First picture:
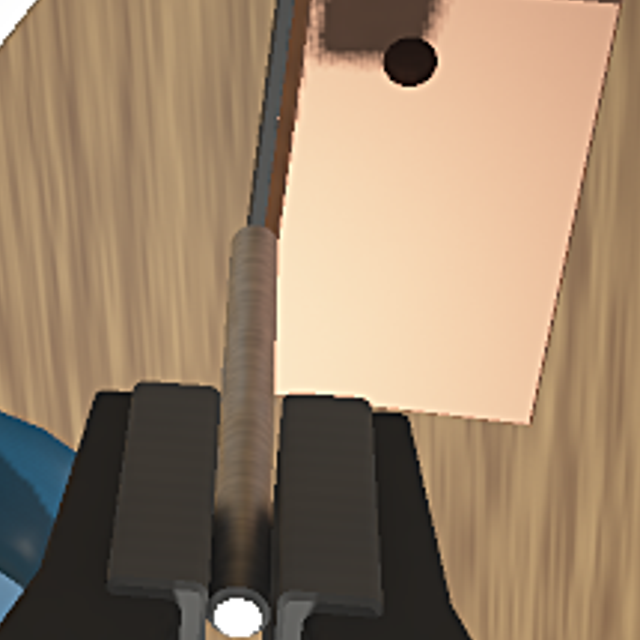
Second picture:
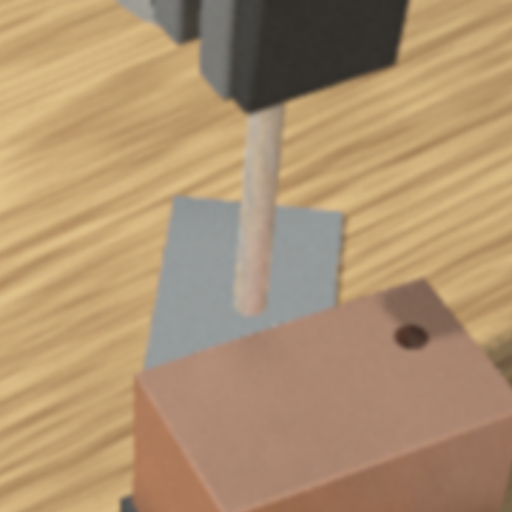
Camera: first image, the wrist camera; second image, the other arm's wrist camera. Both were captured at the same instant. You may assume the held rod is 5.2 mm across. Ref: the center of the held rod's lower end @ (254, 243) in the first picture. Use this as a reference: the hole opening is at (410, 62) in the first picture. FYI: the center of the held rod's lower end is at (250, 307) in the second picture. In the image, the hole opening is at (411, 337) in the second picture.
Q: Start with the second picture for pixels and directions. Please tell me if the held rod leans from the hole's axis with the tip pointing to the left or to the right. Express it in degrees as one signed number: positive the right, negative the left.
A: 0.0
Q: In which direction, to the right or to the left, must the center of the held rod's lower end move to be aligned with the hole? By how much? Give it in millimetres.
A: 25.9 mm right
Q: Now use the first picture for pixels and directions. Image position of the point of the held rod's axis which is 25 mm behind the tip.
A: (249, 359)
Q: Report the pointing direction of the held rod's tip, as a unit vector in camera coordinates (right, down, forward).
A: [0.14, -0.47, 0.87]
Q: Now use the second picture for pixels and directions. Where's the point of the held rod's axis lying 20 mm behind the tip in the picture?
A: (258, 209)
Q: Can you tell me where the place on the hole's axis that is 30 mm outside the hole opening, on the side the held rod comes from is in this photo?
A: (440, 189)
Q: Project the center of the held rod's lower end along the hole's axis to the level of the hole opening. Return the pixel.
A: (248, 321)
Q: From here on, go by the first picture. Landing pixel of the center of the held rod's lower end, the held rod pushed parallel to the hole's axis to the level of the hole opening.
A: (255, 230)
